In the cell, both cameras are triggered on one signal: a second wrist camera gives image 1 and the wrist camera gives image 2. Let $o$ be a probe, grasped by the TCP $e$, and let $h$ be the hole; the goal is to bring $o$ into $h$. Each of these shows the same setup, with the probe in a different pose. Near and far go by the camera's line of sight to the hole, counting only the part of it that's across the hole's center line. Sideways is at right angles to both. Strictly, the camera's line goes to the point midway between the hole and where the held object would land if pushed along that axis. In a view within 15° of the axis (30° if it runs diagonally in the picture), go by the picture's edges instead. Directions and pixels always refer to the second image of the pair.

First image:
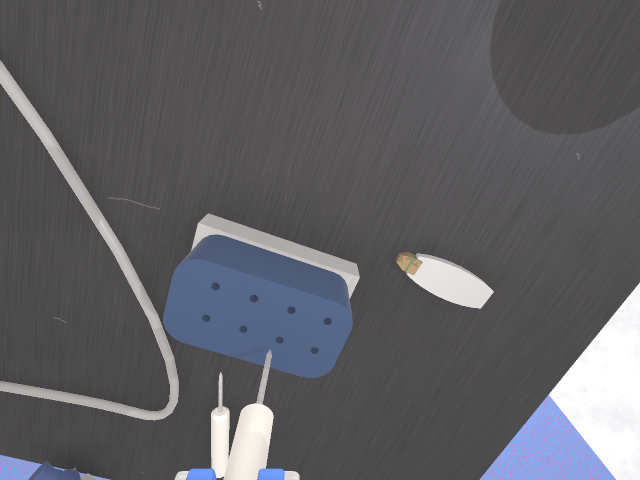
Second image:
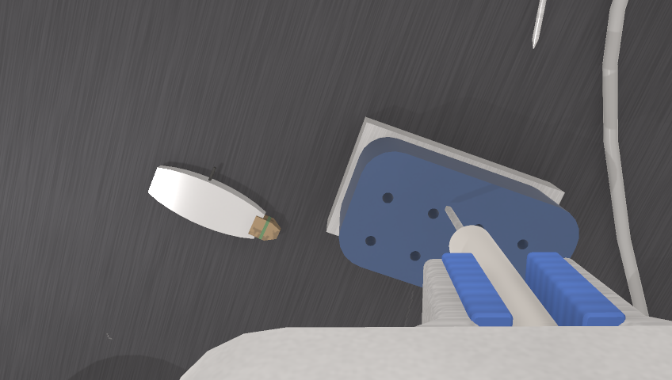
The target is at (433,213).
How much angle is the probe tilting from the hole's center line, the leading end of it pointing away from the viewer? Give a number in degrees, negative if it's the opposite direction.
0.0
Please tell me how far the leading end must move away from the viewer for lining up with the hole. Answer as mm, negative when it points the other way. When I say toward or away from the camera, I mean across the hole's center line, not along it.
+1.0
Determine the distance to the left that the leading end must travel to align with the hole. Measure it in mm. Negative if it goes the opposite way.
+4.8
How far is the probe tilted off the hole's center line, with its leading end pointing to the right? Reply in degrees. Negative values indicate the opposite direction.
0.0
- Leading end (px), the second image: (446,206)
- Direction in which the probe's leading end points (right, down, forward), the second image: [0.02, -0.28, 0.96]
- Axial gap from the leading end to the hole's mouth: 2.2 mm

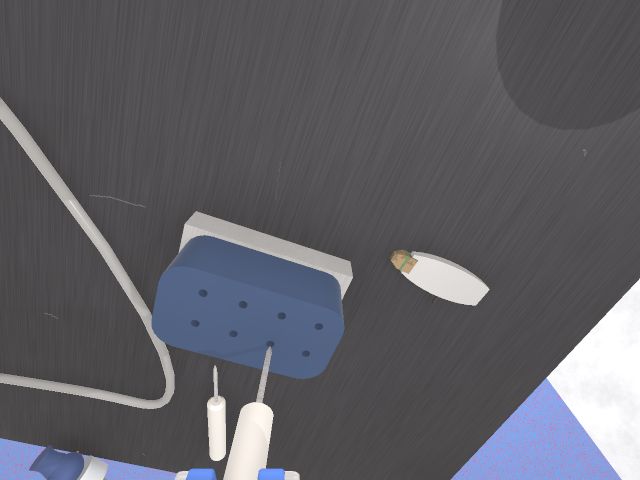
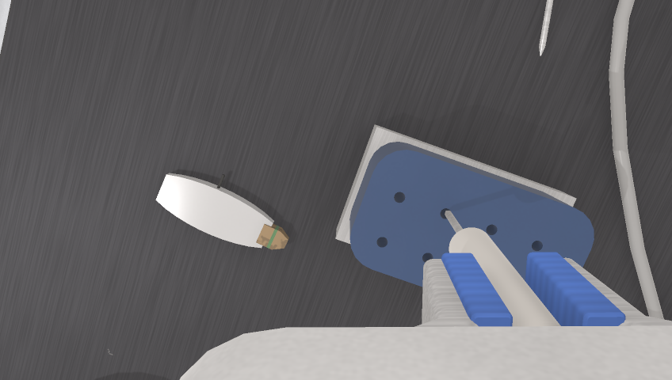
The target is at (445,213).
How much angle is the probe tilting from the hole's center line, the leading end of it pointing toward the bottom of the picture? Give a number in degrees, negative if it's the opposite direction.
-3.4
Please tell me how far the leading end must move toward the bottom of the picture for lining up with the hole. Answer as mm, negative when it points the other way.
+1.1
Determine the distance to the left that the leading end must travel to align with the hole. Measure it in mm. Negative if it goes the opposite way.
0.0
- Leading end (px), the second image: (446,210)
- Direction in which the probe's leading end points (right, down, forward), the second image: [0.02, -0.25, 0.97]
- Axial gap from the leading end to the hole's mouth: 0.5 mm

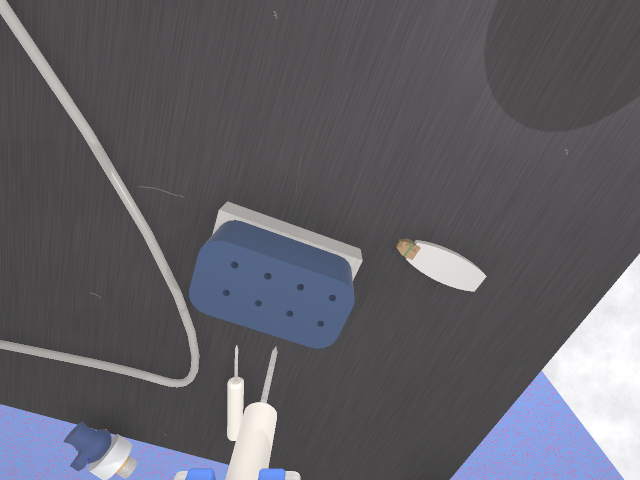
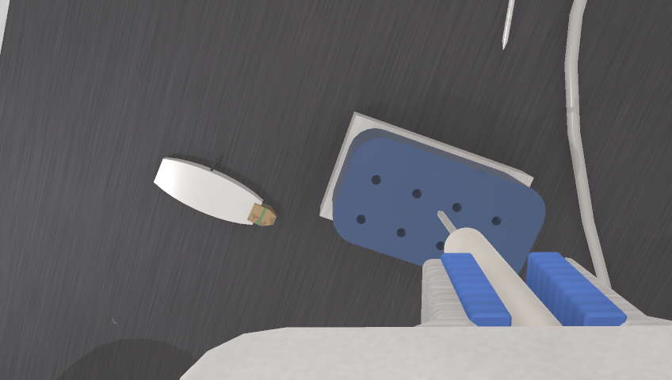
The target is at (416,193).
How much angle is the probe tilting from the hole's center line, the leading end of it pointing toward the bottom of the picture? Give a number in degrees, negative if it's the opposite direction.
0.0
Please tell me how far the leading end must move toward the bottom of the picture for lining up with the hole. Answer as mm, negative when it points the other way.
+0.3
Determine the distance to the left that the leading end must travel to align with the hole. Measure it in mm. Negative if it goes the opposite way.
+3.1
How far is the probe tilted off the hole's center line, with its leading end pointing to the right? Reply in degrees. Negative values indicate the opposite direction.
0.0
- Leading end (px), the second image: (438,211)
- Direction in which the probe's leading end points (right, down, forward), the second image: [-0.01, -0.25, 0.97]
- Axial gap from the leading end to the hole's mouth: 23.3 mm

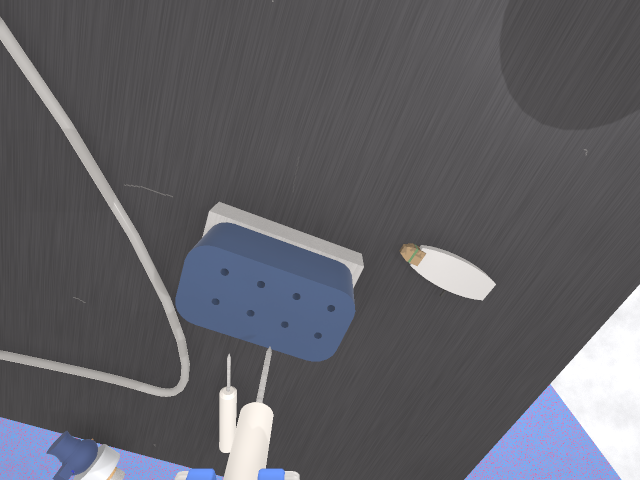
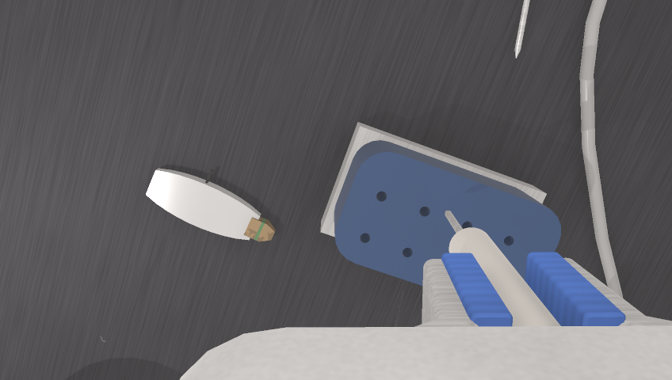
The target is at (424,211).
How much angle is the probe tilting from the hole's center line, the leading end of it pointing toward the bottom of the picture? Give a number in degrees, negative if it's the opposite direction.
-0.4
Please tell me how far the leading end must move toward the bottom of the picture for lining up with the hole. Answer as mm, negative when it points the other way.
+3.4
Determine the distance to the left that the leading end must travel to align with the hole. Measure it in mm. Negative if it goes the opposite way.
+4.8
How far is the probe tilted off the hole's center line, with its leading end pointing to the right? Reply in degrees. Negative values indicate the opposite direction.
+2.1
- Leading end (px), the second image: (446,210)
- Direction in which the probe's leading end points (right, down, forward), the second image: [0.02, -0.25, 0.97]
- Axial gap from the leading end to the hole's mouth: 10.8 mm

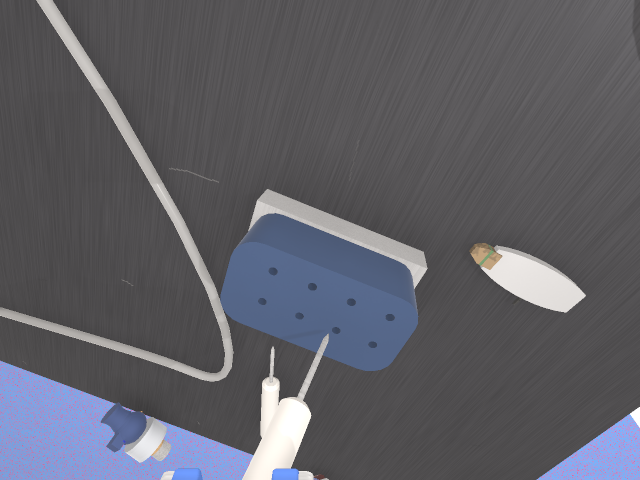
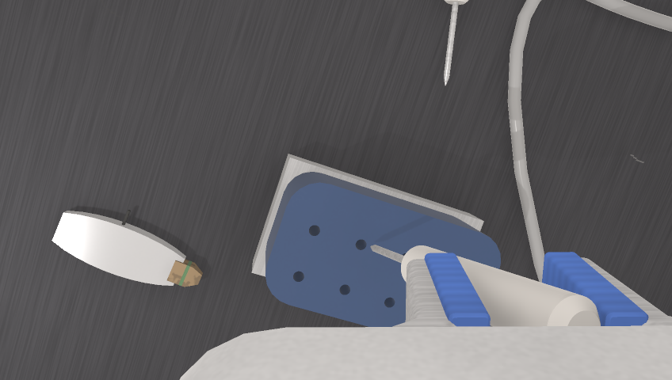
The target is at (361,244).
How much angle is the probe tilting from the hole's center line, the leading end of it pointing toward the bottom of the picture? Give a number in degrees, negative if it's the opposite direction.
+6.1
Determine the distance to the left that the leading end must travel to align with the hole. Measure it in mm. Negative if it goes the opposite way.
+2.8
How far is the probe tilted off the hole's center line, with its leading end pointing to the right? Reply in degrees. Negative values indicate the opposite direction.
-11.2
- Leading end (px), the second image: (370,246)
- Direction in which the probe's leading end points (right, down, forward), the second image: [-0.32, -0.05, 0.94]
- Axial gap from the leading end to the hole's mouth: 2.3 mm

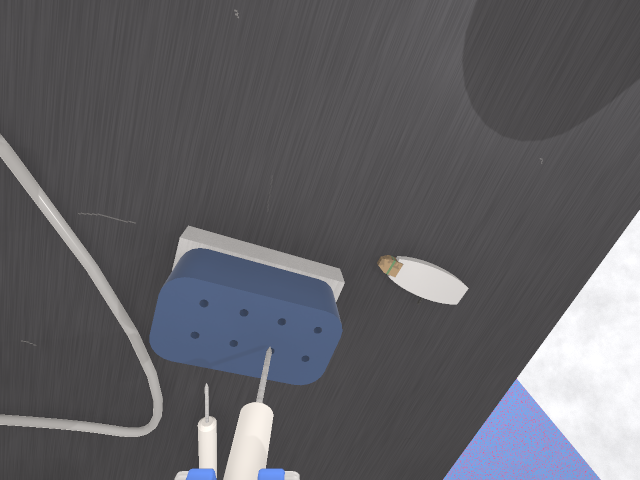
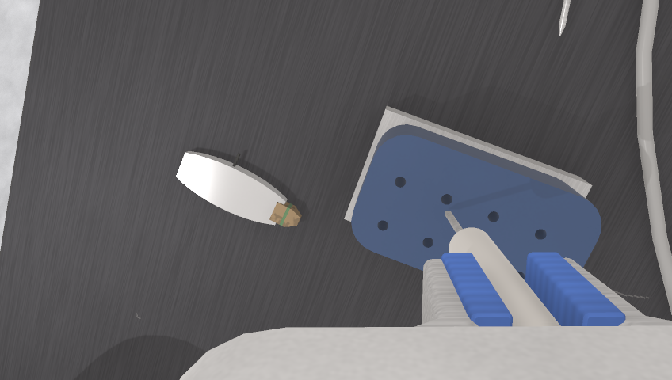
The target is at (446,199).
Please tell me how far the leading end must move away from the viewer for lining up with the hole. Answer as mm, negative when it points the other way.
-3.3
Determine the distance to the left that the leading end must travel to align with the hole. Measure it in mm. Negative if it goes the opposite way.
-1.2
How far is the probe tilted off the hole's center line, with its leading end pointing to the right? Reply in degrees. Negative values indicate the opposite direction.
-5.8
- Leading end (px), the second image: (446,210)
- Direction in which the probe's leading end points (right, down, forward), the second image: [0.02, -0.25, 0.97]
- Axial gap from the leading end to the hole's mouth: 1.2 mm
